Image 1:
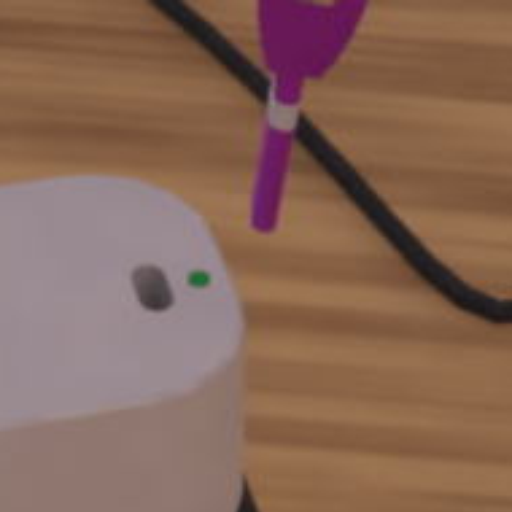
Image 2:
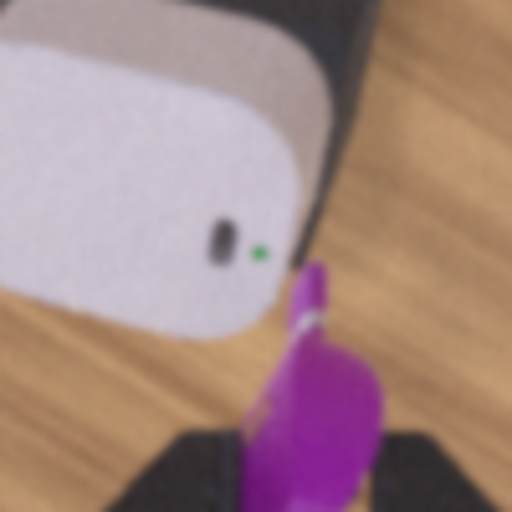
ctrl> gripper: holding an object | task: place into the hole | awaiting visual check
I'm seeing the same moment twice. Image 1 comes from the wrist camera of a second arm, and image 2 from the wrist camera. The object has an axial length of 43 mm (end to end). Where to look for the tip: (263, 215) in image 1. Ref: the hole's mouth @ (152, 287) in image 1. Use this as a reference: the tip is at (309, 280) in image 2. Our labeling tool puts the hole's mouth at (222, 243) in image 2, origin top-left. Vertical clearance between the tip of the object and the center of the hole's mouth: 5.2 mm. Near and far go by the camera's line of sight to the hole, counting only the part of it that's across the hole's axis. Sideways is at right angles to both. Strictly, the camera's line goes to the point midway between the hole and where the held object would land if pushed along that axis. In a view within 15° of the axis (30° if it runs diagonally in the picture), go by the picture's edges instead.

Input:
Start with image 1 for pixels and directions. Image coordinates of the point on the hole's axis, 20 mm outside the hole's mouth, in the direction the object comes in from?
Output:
(148, 101)
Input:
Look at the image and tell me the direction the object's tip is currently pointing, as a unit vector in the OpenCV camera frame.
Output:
[-0.18, 0.68, 0.71]
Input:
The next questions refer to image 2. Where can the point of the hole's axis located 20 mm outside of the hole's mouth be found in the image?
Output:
(179, 338)
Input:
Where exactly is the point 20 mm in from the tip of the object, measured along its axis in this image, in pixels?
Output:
(305, 383)
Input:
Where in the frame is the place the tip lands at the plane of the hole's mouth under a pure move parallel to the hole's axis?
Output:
(317, 256)
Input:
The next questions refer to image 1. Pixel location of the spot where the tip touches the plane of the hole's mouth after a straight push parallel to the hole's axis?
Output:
(262, 260)
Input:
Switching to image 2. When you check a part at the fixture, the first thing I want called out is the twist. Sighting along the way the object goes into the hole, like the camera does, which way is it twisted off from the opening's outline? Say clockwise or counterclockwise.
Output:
clockwise
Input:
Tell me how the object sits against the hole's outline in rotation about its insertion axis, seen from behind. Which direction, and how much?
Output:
Clockwise, 16 degrees
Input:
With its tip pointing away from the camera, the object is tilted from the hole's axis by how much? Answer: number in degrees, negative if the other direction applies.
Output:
+3
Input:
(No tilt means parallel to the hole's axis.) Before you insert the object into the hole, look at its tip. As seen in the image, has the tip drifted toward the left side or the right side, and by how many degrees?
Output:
The left side, 8 degrees
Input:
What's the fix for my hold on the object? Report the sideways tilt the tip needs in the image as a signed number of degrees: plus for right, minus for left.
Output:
8°
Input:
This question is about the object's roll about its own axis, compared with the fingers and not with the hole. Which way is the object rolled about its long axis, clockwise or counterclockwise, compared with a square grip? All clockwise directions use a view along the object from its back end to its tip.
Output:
Clockwise
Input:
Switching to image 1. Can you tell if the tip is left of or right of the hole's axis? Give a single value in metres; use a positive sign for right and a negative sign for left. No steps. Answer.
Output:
+0.0101
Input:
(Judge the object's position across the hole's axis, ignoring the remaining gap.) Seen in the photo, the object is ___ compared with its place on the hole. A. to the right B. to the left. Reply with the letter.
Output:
A
